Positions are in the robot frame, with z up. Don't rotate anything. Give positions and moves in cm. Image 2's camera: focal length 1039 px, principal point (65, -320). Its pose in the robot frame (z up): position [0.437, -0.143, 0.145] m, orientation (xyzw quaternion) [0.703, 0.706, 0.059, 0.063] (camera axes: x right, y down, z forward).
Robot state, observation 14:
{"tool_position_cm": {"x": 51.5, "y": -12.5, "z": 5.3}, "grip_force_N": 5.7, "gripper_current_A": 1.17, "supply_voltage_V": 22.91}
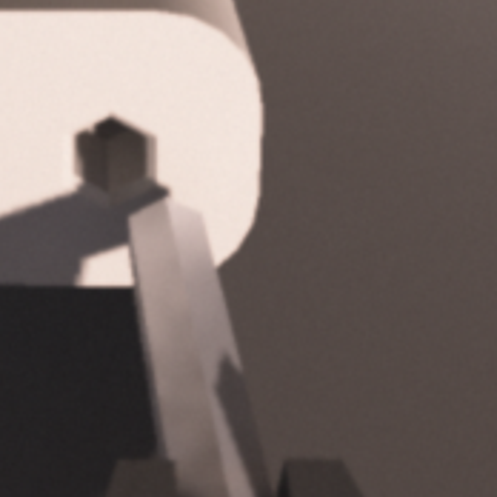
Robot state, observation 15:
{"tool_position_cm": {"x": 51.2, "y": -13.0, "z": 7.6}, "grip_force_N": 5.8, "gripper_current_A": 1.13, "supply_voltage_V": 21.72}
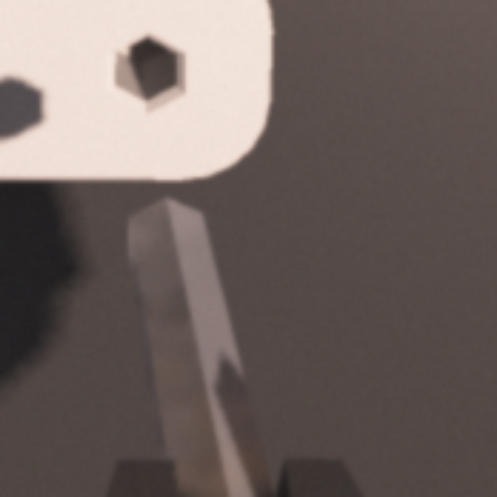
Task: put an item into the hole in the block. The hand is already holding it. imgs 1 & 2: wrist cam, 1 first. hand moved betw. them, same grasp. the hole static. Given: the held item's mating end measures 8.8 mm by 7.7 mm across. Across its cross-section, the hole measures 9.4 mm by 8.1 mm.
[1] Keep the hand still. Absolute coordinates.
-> {"x": 51.2, "y": -13.0, "z": 7.6}

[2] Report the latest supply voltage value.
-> 21.72 V

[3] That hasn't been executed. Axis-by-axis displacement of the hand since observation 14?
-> {"x": -0.3, "y": -0.5, "z": 2.3}
